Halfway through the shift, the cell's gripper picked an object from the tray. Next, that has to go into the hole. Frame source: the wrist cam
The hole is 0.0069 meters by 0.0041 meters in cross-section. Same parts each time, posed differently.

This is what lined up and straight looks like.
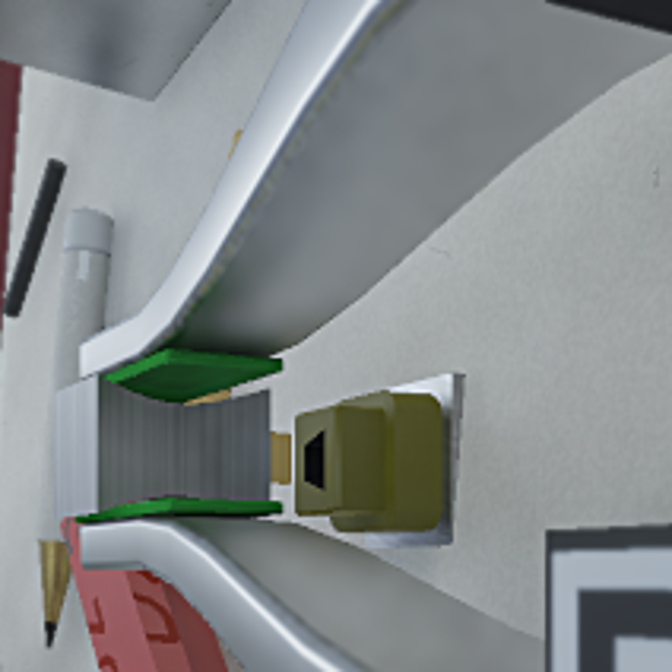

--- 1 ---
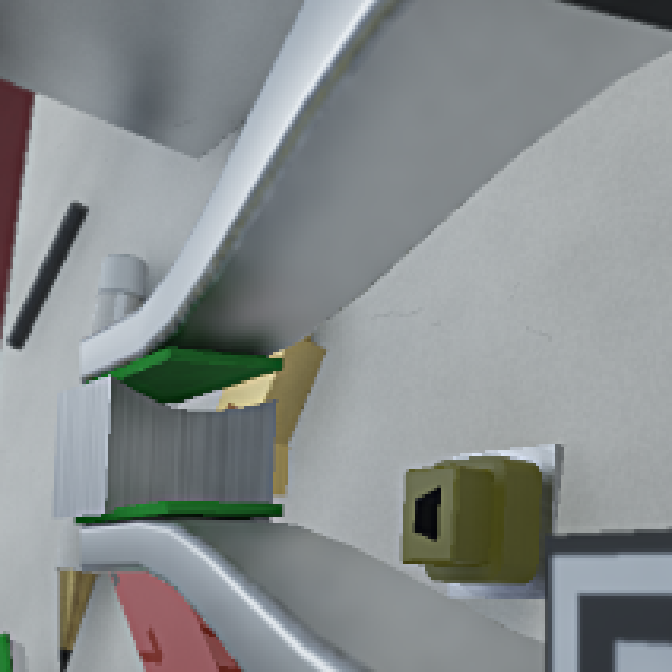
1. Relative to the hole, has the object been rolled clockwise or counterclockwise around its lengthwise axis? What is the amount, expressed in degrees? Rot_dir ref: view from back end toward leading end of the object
Clockwise, 1 degree
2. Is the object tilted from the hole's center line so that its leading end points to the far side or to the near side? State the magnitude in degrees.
Near side, 2 degrees

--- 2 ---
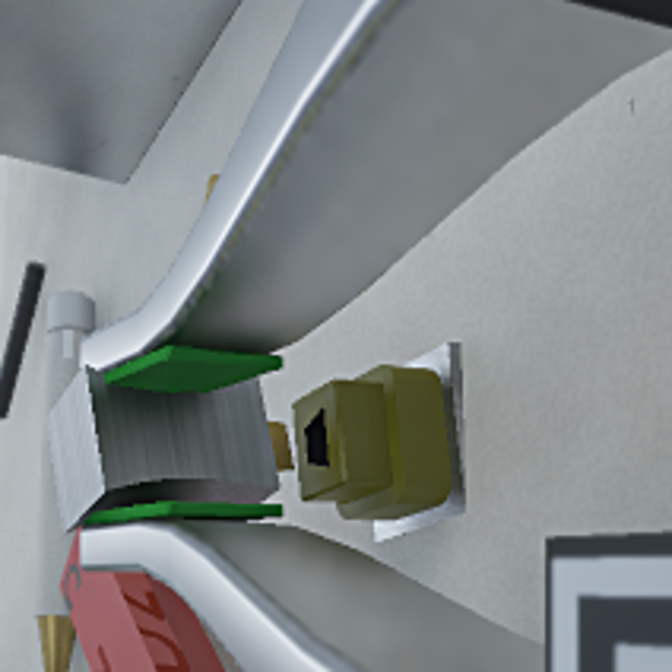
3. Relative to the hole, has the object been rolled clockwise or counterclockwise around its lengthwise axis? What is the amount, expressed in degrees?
Counterclockwise, 8 degrees
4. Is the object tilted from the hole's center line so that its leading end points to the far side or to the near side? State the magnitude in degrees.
0 degrees
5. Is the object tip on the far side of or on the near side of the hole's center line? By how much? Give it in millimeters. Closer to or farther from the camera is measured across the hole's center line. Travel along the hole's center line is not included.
Far side, 2.6 mm

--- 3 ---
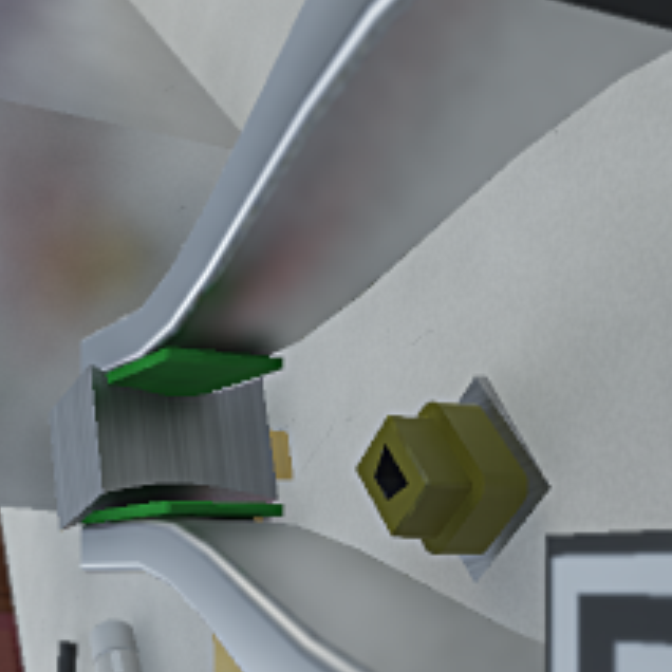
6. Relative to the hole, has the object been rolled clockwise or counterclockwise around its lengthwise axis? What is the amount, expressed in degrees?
Clockwise, 26 degrees
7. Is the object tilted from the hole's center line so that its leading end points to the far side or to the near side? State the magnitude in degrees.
0 degrees

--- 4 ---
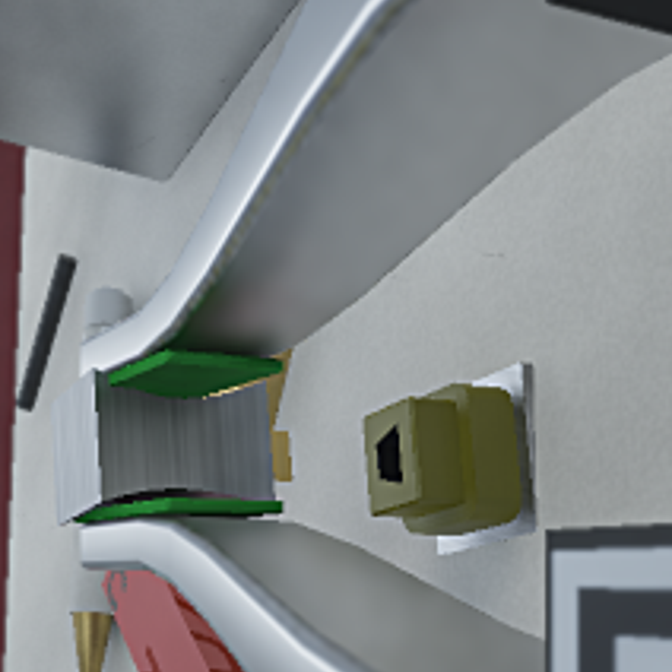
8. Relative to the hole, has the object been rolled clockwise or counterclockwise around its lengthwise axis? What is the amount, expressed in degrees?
Counterclockwise, 1 degree
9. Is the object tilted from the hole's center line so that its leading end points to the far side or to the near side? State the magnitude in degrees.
Near side, 1 degree
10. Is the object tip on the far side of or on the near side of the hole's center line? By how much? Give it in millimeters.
Far side, 4.8 mm
